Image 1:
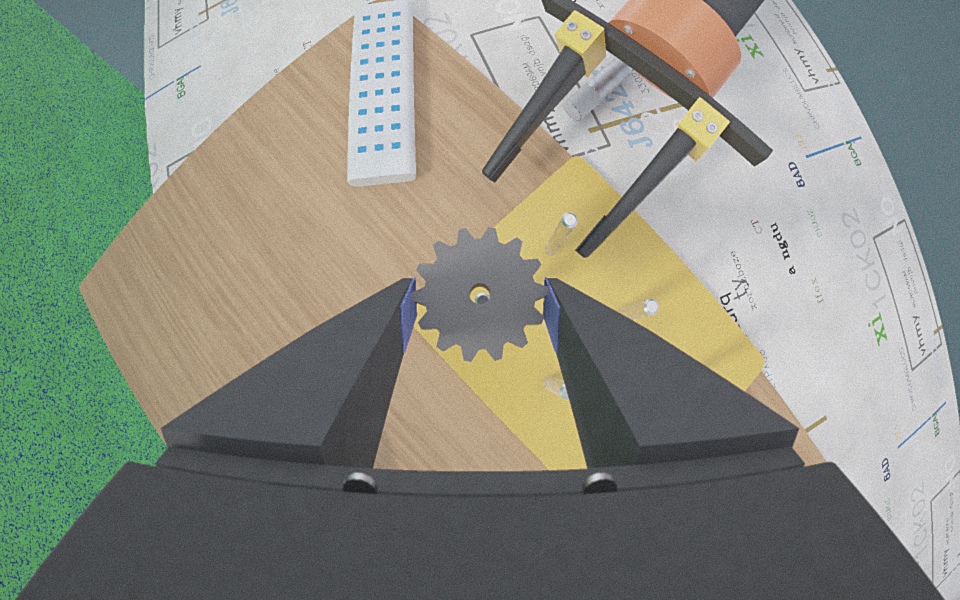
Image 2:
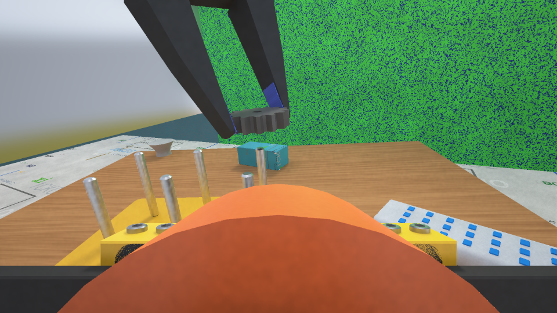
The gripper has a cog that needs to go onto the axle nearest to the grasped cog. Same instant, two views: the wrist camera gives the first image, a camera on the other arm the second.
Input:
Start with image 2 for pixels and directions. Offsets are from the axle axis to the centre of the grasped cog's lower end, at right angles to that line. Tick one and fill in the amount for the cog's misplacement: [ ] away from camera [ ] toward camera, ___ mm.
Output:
Away from camera, 1 mm

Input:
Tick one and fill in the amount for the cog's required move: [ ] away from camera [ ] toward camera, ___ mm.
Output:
Toward camera, 1 mm

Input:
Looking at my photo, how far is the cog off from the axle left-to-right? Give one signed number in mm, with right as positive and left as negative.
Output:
+1 mm
